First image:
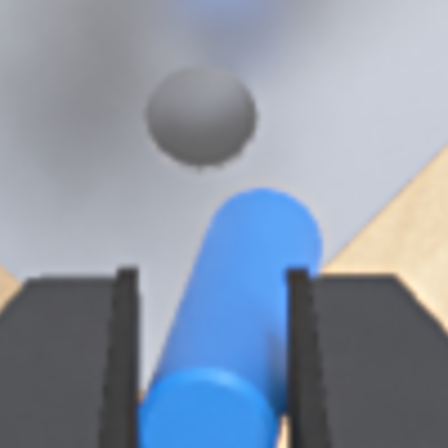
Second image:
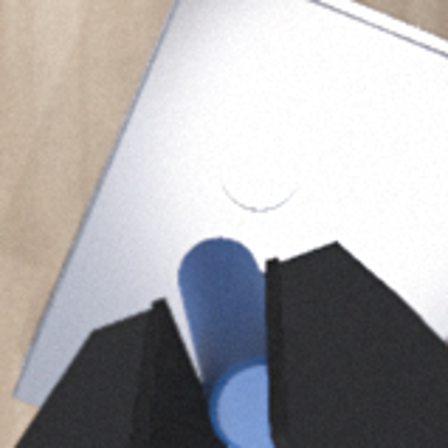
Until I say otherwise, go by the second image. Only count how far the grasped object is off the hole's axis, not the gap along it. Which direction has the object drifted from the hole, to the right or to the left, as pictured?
It has drifted to the left.
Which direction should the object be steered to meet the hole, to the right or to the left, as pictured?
It should be steered to the right.
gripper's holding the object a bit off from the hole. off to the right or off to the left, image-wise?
to the left
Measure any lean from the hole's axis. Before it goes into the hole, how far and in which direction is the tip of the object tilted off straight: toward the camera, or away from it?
2° away from the camera
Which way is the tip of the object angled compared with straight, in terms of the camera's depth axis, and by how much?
Away from the camera, 2°
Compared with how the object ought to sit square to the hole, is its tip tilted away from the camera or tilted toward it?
Away from the camera
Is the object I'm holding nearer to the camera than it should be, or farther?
It's farther than it should be.
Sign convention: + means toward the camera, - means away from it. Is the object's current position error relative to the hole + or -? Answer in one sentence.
The error is -.
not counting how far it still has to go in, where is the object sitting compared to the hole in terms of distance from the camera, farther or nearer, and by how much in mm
farther, 1.3 mm
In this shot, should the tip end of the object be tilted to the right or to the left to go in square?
It should be tilted to the right.
